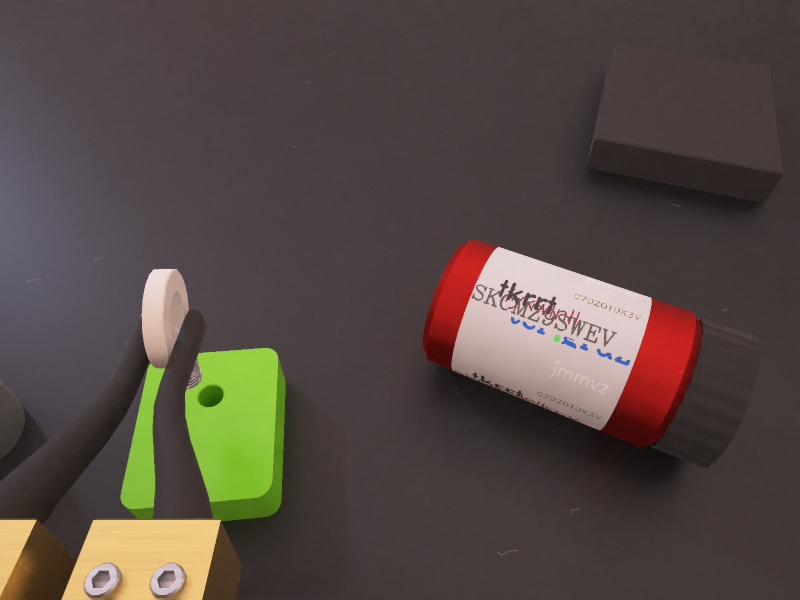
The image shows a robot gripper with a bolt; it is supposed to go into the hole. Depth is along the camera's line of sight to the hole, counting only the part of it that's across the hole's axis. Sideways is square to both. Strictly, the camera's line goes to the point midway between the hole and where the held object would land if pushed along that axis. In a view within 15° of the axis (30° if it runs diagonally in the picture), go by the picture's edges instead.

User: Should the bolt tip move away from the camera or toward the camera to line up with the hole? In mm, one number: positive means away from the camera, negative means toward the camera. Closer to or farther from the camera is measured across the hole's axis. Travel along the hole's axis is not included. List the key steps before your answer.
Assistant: Bottom at x=188, y=378, hole at x=210, y=395
Gap along the axis ≈ 18.5 mm
Pushed straight in, it lands at x=210, y=418
Its miss has a component of 20.1 px toward the camera
Scale that way ≈ 3.37 px/mm
Offset = 20.1 / 3.37 = 6.0 mm
Answer: 6.0

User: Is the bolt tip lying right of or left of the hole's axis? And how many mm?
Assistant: 2.6 mm left

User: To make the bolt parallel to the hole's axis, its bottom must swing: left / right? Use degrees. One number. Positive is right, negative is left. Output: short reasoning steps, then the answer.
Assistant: Bottom at x=188, y=378
20 mm back along its center line: x=168, y=319
If it were straight, that would be at x=158, y=324
The difference has a component of 10.8 px right
At about 5.57 px/mm, that's 10.8 / 5.57 = 1.9 mm
Its back end leans asin(1.9 / 20) = 5° that way, so its bottom points left
Answer: 5
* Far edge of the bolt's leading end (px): x=183, y=369
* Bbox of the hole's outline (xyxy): [197, 384, 223, 406]
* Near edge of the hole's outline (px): x=215, y=404
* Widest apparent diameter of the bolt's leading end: 28 px
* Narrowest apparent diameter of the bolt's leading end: 21 px
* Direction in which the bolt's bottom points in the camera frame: [-0.08, 0.67, 0.73]
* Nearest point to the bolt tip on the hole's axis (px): x=189, y=354
